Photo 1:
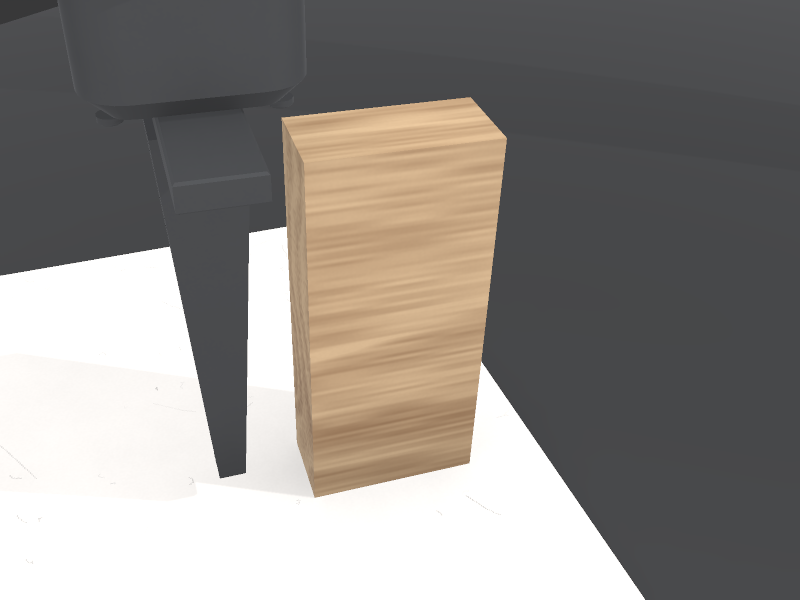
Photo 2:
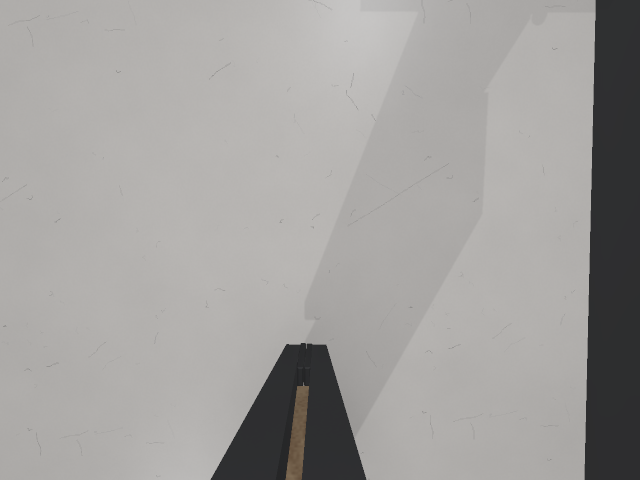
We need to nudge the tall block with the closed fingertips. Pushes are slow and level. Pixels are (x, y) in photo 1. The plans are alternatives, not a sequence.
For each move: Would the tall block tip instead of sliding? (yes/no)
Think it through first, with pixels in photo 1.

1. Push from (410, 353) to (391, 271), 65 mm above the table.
Center of mass: (387, 311)
The push is 65 mm up, and the edge of the base is 11 mm past the center of mass.
Tipping takes table friction over about 0.2, and most tables have more.
Answer: yes

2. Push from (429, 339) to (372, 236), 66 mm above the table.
Center of mass: (387, 311)
The push is 66 mm up, and the edge of the base is 11 mm past the center of mass.
Tipping takes table friction over about 0.2, and most tables have more.
Answer: yes
